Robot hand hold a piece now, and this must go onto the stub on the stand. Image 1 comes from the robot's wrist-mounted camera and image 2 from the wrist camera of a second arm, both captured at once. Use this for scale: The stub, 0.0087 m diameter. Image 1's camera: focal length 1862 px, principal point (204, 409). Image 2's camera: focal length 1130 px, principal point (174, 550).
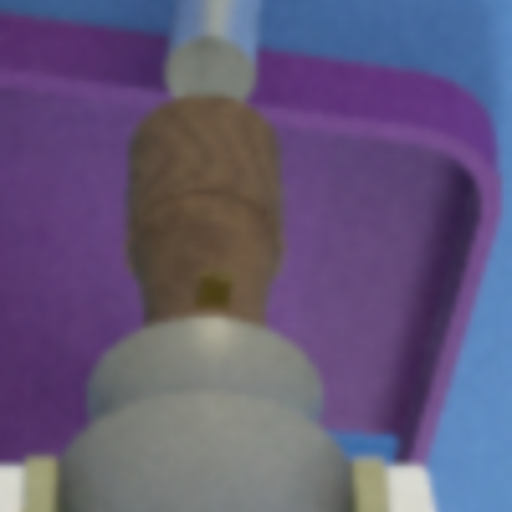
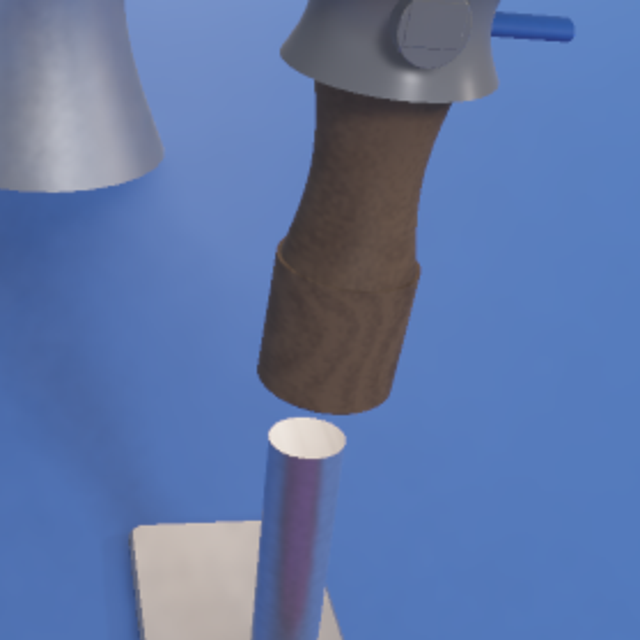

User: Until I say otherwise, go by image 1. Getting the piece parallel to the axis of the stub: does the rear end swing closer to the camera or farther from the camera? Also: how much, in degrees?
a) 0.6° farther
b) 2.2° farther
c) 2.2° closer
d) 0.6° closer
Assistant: c
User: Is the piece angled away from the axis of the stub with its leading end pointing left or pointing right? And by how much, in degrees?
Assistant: left, 3.7°
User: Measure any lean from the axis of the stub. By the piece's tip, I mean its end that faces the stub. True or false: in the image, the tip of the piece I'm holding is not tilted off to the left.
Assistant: False
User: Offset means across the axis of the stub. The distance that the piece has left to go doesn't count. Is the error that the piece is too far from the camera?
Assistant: Yes
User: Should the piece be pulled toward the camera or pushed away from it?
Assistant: pulled
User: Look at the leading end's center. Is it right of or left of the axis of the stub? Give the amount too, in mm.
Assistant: right, 0.3 mm
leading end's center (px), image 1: (204, 153)
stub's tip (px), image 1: (210, 74)
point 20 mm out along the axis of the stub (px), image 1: (196, 202)
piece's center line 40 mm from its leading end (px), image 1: (204, 472)
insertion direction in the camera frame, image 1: [0.06, -0.70, 0.71]
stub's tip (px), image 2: (307, 437)
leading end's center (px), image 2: (323, 379)
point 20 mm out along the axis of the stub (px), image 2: (326, 272)
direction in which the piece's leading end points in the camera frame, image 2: [-0.10, 0.77, 0.63]
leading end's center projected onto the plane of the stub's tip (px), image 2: (315, 450)
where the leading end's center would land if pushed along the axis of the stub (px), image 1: (210, 98)
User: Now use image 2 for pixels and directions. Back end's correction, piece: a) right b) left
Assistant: b
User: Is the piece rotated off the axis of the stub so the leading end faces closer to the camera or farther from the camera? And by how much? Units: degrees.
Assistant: farther, 1.0°
